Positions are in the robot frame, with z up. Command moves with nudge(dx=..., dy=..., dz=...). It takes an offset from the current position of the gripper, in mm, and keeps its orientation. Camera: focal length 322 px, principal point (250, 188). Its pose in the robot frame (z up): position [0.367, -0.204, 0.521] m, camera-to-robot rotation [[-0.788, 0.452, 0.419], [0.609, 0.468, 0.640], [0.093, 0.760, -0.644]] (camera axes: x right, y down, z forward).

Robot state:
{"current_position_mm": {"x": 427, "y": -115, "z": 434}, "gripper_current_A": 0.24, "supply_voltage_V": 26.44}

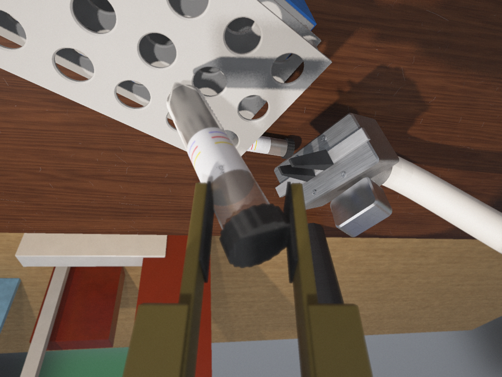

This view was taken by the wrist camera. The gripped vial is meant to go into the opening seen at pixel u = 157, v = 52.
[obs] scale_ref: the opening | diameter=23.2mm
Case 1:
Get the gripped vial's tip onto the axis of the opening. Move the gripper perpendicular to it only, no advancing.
nudge(dx=1, dy=-17, dz=0)
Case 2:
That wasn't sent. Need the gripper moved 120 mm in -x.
nudge(dx=-120, dy=0, dz=0)
